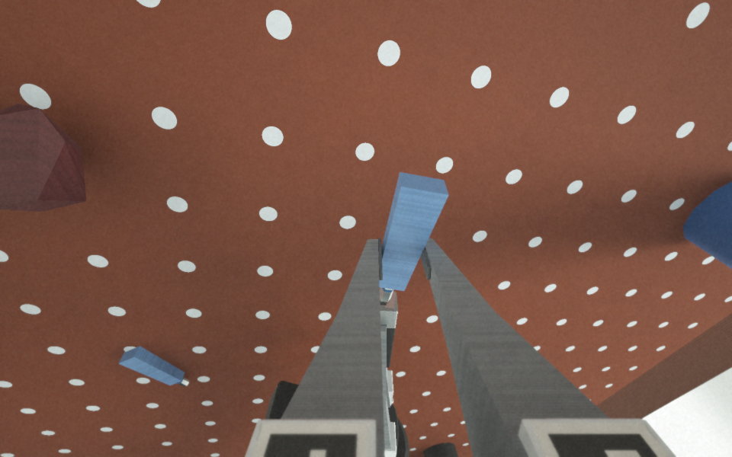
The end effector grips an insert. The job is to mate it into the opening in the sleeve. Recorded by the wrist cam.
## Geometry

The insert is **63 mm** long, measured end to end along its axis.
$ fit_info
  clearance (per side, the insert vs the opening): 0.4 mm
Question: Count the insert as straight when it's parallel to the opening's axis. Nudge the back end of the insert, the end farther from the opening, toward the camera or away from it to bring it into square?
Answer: Away from it
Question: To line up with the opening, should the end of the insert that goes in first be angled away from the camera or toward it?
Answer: toward
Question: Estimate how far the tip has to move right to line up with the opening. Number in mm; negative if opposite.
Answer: -1
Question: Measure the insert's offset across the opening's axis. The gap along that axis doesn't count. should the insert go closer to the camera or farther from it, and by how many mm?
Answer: farther from the camera, 10 mm
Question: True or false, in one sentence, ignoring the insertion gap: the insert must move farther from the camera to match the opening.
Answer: True, it must move farther from the camera.
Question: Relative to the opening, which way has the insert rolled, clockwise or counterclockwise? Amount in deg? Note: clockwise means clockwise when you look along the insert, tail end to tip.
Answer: Unclear from this view: probably between 8° clockwise and 20° counterclockwise. A closer look or another angle would help.
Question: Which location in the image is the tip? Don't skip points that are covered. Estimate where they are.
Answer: [384, 297]
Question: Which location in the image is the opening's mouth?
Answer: [382, 300]
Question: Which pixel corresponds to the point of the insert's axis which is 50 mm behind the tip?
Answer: [413, 212]
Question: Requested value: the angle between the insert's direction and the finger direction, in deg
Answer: 75°
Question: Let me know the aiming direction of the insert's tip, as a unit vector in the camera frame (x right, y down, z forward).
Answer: [-0.18, 0.77, 0.61]
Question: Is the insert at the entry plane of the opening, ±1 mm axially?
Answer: No
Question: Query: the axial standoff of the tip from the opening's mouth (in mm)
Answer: 12 mm
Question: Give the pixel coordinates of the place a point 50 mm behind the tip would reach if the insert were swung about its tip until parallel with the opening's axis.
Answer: [395, 200]
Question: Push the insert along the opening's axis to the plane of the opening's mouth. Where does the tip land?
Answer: [382, 315]
